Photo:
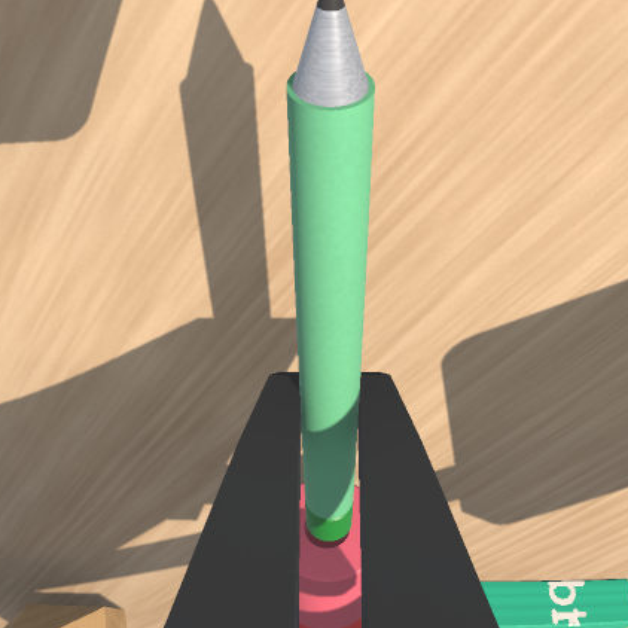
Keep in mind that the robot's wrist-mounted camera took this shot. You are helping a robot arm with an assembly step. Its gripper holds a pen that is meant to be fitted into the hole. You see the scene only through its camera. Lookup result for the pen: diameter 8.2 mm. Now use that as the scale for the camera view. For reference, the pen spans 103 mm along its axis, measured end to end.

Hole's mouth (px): [327, 527]
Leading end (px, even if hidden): [329, 522]
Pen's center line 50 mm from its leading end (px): [329, 356]
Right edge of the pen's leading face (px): [346, 522]
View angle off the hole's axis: 25°
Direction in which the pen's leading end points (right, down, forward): [0.00, 0.65, 0.76]
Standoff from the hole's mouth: 10.4 mm
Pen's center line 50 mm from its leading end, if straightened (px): [330, 358]
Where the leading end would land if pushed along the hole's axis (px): [328, 545]

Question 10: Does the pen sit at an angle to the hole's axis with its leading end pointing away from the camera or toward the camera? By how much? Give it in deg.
0°

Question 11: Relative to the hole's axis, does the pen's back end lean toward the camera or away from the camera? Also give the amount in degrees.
0°

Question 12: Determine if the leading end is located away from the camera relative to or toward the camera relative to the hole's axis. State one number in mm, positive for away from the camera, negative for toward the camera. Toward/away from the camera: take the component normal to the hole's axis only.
-3.8

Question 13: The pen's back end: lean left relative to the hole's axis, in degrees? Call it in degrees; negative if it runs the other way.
0

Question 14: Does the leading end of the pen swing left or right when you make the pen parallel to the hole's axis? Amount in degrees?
0°
